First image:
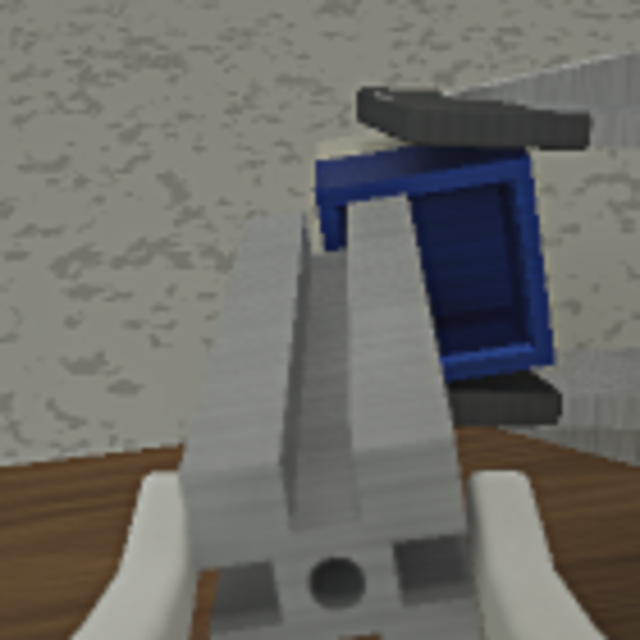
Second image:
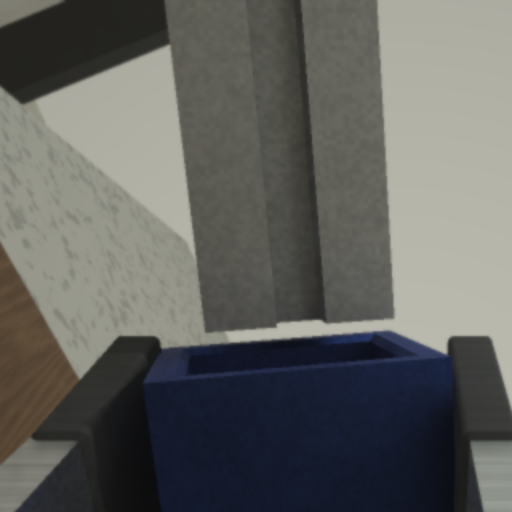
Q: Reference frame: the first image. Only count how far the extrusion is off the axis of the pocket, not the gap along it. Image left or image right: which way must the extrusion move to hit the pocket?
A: Image right

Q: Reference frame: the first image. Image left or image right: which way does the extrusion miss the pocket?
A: Image left

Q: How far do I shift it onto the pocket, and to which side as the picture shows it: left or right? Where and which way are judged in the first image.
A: 12.4 mm to the right

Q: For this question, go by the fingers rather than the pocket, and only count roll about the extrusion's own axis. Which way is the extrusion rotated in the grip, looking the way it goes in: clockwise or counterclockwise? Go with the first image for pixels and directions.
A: counterclockwise

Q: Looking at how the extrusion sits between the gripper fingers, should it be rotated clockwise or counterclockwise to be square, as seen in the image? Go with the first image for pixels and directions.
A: Clockwise

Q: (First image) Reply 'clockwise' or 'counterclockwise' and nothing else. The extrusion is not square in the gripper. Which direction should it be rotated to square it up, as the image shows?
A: clockwise
